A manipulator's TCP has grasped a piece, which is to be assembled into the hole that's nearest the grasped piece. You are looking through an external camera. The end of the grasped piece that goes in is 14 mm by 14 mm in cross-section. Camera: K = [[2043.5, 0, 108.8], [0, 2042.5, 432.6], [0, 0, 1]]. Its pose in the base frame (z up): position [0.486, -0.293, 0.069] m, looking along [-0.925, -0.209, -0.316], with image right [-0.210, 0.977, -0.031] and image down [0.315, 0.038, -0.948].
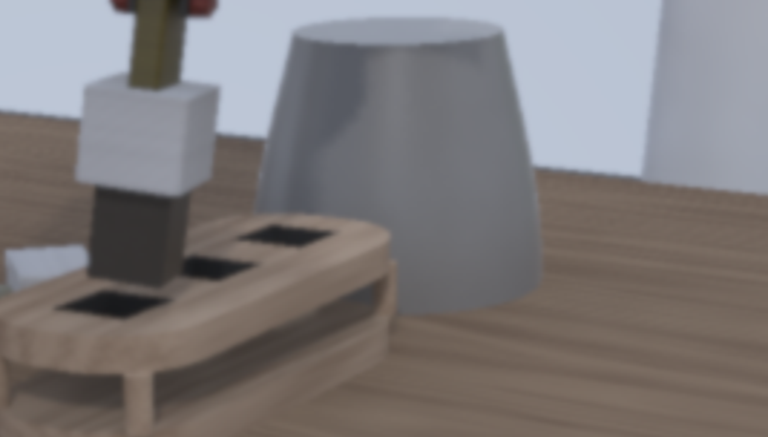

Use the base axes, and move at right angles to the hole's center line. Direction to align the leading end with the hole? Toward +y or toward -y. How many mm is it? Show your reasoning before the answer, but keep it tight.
Move to the right ≈ -4.0 mm, along [-0.21, 0.98, 0.00]
Move further from the camera ≈ 3.8 mm, along [-0.98, -0.21, 0.00]
y: -4.0 × 0.98 + 3.8 × -0.21 = -4.7 mm
=> -y, 4.7 mm

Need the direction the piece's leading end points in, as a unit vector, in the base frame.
[0.05, -0.12, -0.99]

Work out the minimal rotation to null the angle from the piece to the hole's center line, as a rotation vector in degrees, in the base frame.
[7, 3, 0]

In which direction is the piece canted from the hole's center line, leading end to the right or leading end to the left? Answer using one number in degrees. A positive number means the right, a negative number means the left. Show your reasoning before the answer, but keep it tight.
Leading end at (134, 276)
30 mm back along its center line: (151, 110)
If it were straight, that would be at (129, 109)
The difference has a component of 21.9 px to the right
At about 5.71 px/mm, that's 21.9 / 5.71 = 3.8 mm
Its upper end leans asin(3.8 / 30) = 7° that way, so its leading end points to the left
=> -7

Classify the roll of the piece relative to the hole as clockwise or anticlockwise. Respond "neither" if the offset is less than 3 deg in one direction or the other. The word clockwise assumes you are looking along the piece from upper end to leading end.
Anticlockwise

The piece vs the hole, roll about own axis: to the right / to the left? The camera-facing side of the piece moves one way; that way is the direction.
Right

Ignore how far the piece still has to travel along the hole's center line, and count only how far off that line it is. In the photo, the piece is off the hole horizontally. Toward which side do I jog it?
The left side

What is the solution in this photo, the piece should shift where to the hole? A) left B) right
A

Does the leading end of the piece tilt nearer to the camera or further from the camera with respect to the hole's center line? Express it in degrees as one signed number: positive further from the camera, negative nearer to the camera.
-1

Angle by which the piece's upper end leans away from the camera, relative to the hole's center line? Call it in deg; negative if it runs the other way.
+1
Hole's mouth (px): (113, 304)
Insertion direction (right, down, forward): [0.03, 0.95, 0.32]
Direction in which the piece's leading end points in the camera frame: [-0.10, 0.95, 0.29]
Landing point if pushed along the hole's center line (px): (135, 309)
